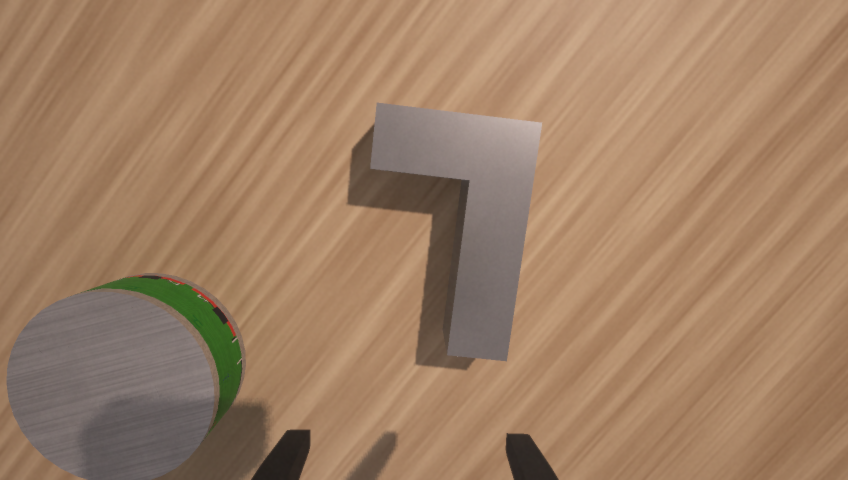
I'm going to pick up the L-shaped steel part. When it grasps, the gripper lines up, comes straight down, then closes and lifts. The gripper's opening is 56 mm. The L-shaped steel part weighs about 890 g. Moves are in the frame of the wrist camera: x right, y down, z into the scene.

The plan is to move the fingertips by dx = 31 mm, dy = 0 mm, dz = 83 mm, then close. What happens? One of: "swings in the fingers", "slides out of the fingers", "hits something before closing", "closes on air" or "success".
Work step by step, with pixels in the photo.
Open fingertips: (422, 360) and (540, 363)
Their height above the table: 12 mm
Way in: clear.
Between the pads: nothing. They close 6 mm to the side of it.
Answer: closes on air

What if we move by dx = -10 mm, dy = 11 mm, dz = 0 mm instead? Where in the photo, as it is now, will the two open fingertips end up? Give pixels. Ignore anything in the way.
(276, 475) and (472, 478)

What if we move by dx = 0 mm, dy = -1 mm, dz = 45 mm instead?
(339, 384) and (484, 387)

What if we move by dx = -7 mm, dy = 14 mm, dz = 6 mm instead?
(290, 476) and (478, 479)
